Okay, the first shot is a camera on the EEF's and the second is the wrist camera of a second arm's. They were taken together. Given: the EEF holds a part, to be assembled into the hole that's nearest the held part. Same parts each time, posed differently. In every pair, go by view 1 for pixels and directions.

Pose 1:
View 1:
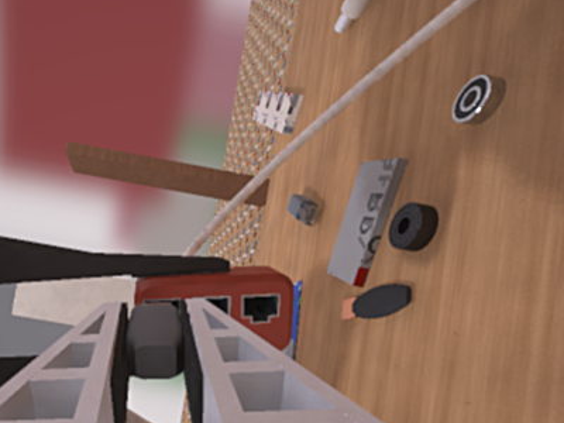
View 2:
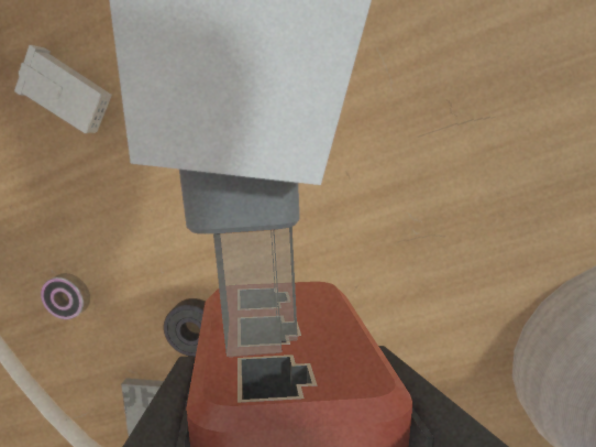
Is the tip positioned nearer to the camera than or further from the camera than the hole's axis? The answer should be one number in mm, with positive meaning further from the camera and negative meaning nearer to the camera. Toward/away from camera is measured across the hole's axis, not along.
-2.0
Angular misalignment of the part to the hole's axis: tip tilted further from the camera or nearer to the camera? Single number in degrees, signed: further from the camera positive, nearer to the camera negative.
2
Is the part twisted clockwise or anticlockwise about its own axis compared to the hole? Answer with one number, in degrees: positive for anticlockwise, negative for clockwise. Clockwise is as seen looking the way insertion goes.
-1
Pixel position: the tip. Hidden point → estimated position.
(153, 312)

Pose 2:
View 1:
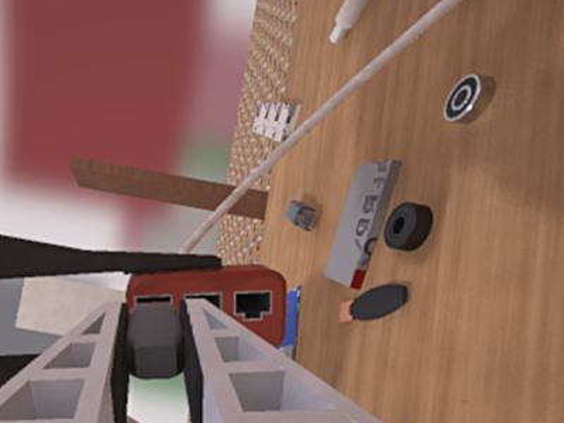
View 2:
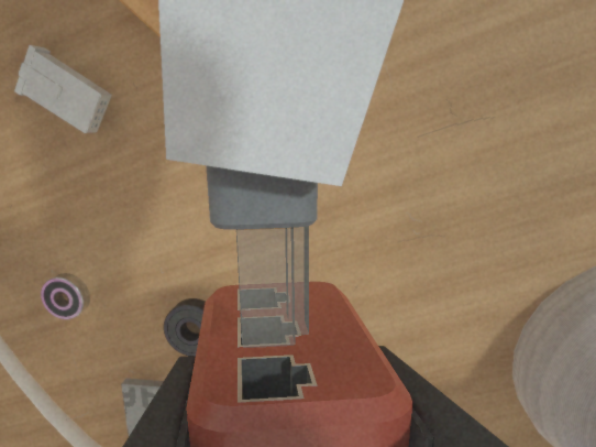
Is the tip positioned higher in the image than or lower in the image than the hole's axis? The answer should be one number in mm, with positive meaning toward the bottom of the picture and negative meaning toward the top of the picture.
0.0
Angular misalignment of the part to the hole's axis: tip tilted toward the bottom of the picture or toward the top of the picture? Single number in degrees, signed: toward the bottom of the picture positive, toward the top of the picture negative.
0
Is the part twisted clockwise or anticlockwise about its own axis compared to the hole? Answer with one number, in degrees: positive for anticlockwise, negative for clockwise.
0
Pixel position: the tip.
(153, 312)

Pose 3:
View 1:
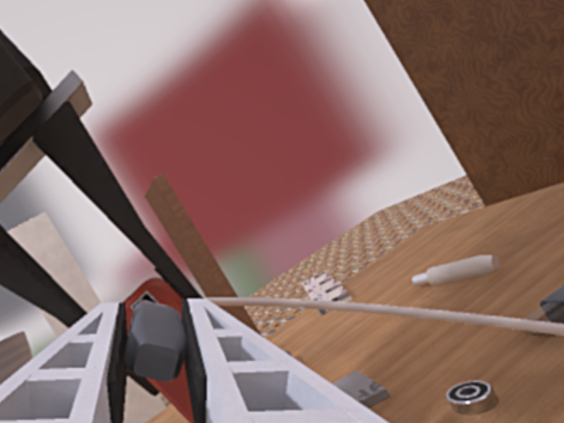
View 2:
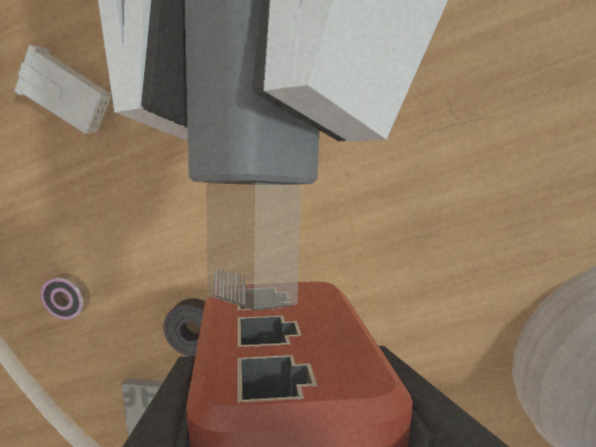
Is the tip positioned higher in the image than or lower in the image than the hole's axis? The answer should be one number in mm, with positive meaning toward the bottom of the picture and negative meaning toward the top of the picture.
-1.3
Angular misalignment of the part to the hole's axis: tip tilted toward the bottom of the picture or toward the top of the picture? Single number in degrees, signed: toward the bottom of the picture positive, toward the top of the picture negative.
-8
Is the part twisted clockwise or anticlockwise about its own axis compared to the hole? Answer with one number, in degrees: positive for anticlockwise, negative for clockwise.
32
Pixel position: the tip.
(153, 312)

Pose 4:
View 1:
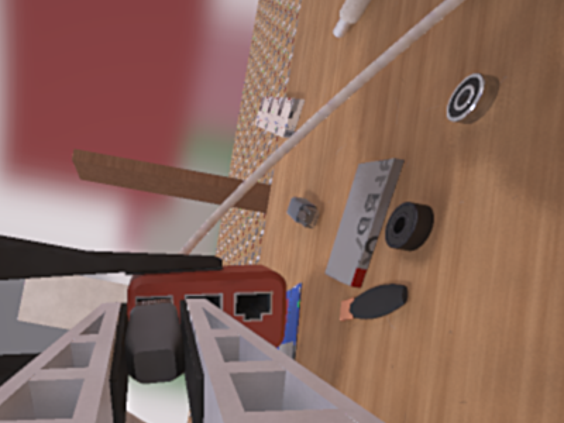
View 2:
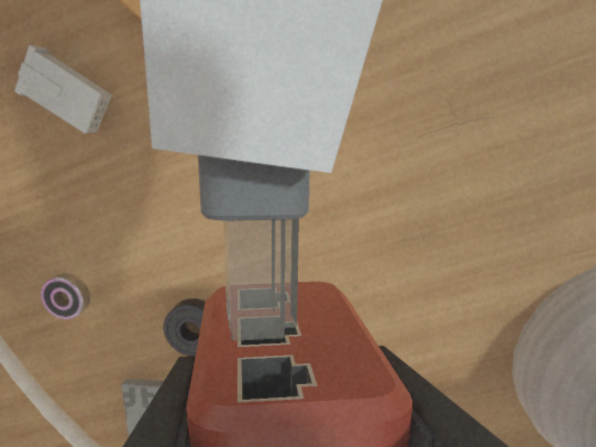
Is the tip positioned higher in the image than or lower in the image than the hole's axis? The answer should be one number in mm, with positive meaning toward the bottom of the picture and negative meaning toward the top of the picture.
-1.7
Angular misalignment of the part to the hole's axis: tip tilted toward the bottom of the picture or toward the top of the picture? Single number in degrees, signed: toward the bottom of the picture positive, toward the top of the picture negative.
-2
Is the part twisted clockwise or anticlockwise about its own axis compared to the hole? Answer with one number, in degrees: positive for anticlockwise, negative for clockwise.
4
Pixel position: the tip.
(154, 309)

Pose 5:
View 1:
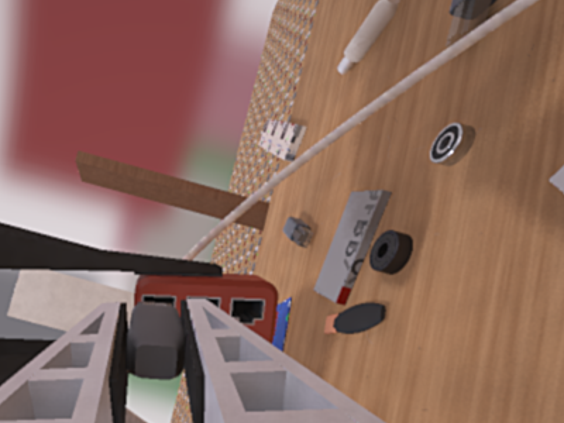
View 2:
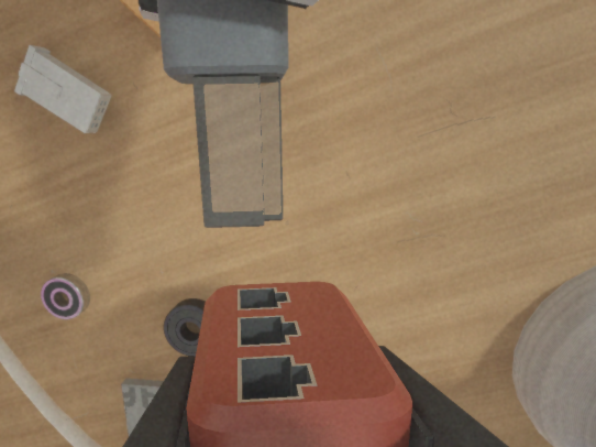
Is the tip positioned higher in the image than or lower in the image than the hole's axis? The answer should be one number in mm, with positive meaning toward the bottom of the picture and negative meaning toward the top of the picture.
-3.3
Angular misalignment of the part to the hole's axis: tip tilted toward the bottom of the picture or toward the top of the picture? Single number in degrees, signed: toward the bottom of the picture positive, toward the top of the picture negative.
0
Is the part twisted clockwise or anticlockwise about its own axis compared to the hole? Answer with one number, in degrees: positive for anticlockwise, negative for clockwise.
-2
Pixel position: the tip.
(153, 312)
